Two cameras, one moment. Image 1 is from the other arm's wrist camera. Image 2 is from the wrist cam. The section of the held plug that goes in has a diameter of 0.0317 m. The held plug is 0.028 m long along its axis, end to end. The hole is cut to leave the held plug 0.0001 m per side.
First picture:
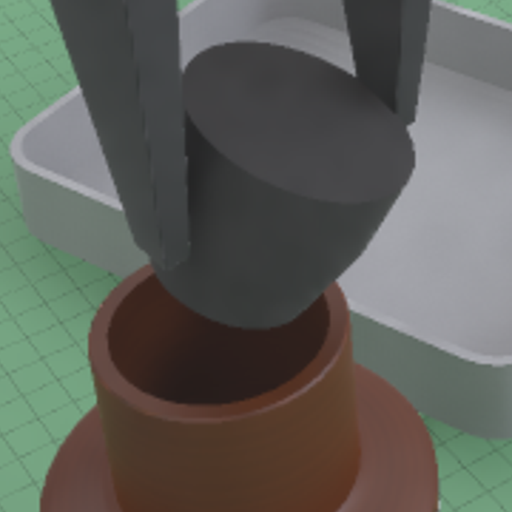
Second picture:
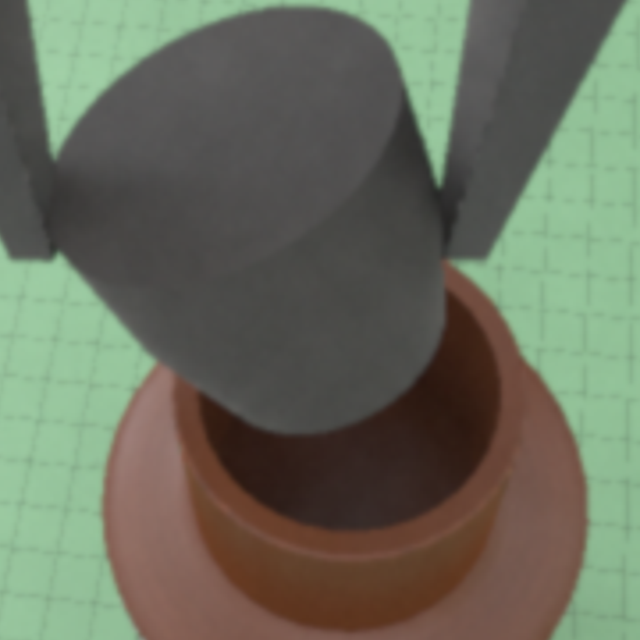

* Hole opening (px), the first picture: [219, 325]
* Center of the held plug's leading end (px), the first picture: [229, 267]
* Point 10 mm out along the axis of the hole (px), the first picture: [212, 273]
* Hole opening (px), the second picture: [348, 387]
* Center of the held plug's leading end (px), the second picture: [328, 334]
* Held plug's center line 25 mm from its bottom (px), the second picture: [228, 159]
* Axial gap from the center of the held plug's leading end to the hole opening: 10 mm
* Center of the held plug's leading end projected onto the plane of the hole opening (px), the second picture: [327, 377]
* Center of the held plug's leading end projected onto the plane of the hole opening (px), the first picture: [236, 321]
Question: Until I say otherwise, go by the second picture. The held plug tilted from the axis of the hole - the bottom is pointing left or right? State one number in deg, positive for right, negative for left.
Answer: 21
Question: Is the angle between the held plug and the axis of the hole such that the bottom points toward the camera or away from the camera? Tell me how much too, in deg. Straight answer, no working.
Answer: Toward, 14°
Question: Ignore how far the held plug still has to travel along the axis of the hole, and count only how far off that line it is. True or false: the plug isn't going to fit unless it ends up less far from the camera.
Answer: True
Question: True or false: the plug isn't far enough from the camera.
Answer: False
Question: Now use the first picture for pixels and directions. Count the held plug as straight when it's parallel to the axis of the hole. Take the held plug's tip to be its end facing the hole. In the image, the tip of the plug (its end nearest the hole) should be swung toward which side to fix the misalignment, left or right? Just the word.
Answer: right
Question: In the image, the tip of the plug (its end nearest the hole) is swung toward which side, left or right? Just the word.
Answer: left
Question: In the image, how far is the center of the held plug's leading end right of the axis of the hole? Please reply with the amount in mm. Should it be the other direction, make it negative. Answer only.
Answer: 3
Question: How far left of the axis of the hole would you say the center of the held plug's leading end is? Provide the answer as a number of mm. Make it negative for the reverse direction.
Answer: -3
